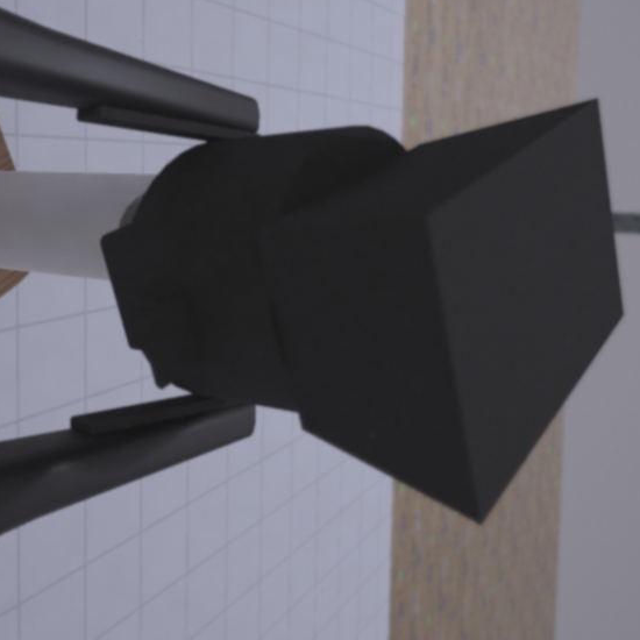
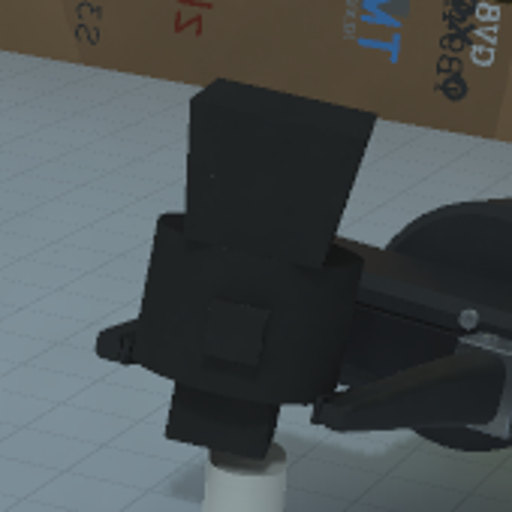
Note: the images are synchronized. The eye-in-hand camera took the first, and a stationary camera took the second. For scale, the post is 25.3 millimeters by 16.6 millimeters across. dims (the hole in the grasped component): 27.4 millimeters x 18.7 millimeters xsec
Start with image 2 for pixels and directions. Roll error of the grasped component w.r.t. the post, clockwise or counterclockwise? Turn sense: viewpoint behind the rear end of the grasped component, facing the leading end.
clockwise
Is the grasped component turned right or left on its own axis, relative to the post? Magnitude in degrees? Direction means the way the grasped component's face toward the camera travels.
9° left
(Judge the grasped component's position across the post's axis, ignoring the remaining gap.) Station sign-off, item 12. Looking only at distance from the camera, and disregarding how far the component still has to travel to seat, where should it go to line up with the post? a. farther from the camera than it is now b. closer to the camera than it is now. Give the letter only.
b
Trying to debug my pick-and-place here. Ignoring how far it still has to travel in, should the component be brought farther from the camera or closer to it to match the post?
Closer
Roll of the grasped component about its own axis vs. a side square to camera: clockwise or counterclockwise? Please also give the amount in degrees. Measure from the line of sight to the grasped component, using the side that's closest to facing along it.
3° clockwise
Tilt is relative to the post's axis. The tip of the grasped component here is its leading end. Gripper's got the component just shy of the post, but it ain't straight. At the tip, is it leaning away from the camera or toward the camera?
Toward
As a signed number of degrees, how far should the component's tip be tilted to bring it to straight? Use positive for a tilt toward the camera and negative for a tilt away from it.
-7°
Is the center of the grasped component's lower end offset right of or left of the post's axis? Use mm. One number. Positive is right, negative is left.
-6.2
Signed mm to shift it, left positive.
-6.2 mm
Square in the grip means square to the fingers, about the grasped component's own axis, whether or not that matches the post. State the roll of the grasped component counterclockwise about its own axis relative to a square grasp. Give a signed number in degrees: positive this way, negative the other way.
21
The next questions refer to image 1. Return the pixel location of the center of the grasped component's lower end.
(173, 264)
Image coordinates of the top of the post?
(160, 228)
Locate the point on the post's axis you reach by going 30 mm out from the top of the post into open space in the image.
(300, 237)
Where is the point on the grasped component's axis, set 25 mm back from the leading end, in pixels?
(277, 267)
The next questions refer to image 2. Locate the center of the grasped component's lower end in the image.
(220, 435)
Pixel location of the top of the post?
(247, 455)
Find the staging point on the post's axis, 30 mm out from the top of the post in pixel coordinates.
(259, 319)
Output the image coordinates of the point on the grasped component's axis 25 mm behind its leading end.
(244, 321)
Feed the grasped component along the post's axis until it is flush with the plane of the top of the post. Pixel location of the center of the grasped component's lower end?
(219, 449)
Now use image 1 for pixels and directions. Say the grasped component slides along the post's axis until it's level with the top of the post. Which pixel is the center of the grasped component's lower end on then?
(160, 263)
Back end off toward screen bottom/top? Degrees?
Toward screen top, 3°
